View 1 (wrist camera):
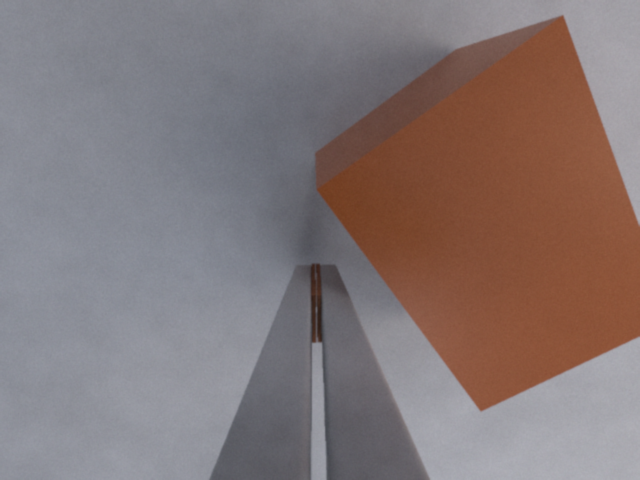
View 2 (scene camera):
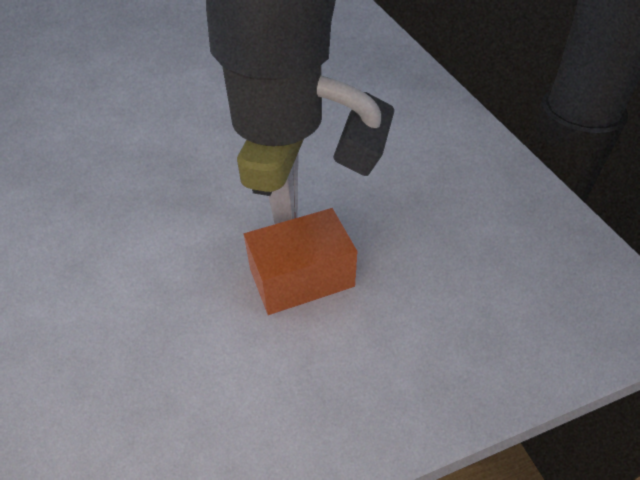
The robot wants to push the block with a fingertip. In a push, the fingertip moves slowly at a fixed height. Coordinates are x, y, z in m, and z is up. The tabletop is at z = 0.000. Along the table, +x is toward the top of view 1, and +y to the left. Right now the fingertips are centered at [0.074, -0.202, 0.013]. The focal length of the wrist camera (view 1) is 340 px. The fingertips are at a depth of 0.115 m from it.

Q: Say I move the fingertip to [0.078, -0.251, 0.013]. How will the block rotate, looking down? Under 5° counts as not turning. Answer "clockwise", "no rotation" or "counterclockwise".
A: counterclockwise
